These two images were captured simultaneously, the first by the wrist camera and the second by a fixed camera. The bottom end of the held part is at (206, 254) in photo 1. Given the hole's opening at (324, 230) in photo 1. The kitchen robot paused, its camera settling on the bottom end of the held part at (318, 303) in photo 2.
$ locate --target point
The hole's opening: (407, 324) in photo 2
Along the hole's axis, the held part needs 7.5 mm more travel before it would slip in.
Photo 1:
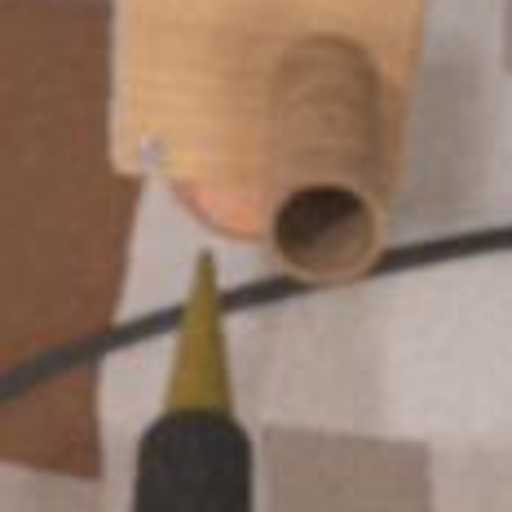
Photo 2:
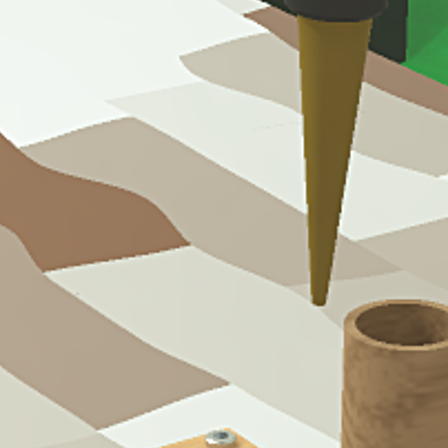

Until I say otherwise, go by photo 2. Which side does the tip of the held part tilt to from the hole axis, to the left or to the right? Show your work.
Tip at (318, 303)
30 mm back along its center line: (330, 93)
If it were straight, that would be at (323, 94)
The difference has a component of 7.1 px to the right
At about 7.6 px/mm, that's 7.1 / 7.6 = 0.9 mm
Its back end leans asin(0.9 / 30) = 2° that way, so its tip points to the left
=> Left
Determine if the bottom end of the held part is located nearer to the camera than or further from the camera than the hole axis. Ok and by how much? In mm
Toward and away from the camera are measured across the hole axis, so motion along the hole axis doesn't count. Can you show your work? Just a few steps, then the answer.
Photo 2: tip at (318, 303), hole at (407, 324)
Photo 1: tip at (206, 254), hole at (324, 230)
Let g be the gap along the axis, d the offset away from photo 2's camera, and s the offset to the right in photo 2
s ≈ -12.3 mm
In photo 2 it looks 2.4 mm out along the axis: 0.91 g + 0.4 d + 0.01 s = 2.4
In photo 1 it looks 3.3 mm out along the axis: 0.52 g - 0.63 d + 0.58 s = 3.3
Solving: g = 7.4 mm, d = -10.5 mm
=> Nearer, 10.5 mm
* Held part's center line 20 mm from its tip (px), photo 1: (201, 339)
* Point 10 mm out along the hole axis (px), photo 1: (324, 268)
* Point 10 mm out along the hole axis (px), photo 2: (410, 258)
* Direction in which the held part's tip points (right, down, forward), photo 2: [-0.03, 0.92, 0.39]
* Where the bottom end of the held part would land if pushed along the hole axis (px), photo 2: (317, 353)
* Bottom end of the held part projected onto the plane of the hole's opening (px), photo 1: (209, 225)
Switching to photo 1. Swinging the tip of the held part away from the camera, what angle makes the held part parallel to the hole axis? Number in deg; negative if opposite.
0
